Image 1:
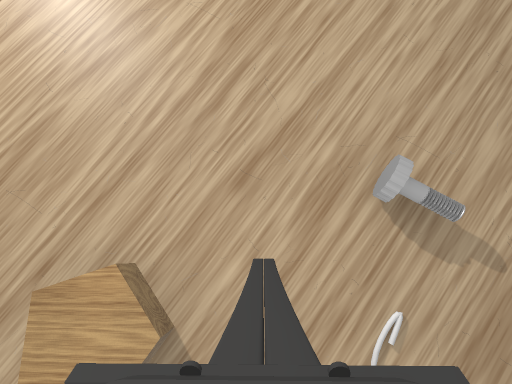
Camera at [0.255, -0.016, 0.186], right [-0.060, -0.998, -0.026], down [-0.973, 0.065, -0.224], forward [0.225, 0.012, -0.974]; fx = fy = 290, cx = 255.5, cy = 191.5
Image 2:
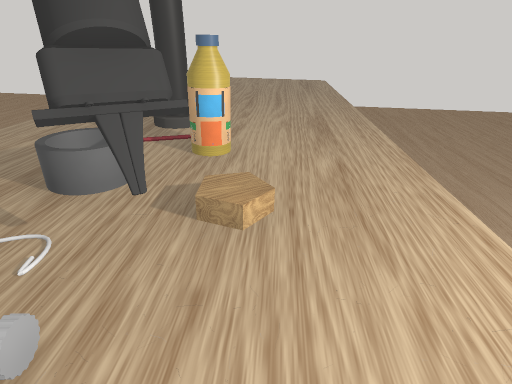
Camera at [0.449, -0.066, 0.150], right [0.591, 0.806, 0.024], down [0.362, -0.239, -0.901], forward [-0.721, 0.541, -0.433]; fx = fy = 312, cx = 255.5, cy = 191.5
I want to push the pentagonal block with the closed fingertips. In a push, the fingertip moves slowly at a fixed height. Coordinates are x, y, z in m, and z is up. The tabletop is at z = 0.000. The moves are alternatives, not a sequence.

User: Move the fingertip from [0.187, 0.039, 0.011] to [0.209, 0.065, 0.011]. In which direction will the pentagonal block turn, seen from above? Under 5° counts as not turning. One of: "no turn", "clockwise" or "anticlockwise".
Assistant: no turn

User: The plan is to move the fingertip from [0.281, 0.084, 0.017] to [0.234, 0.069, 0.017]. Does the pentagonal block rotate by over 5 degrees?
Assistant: Yes

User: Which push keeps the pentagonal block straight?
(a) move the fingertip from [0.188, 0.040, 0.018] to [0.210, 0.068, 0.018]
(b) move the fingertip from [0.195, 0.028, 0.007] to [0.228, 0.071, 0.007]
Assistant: (a)

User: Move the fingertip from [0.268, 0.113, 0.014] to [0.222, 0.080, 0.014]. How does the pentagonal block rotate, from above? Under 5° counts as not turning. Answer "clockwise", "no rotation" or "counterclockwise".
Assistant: no rotation
